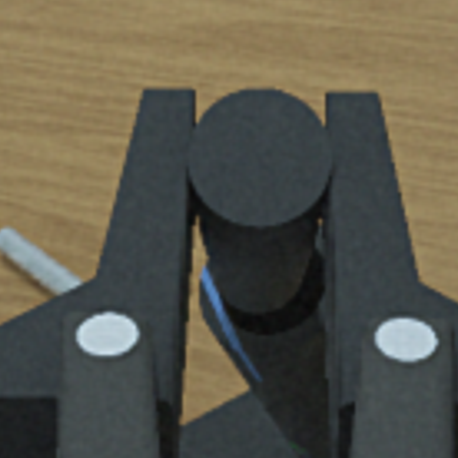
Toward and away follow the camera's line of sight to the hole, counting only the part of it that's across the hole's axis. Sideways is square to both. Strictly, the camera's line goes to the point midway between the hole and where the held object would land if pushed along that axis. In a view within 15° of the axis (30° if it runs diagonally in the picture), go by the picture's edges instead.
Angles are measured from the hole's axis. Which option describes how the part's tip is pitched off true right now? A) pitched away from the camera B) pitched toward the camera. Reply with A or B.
A

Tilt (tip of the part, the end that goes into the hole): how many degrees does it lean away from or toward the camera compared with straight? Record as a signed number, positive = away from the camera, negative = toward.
20°

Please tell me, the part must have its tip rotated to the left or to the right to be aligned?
To the right.

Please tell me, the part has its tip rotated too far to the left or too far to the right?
Too far to the left.
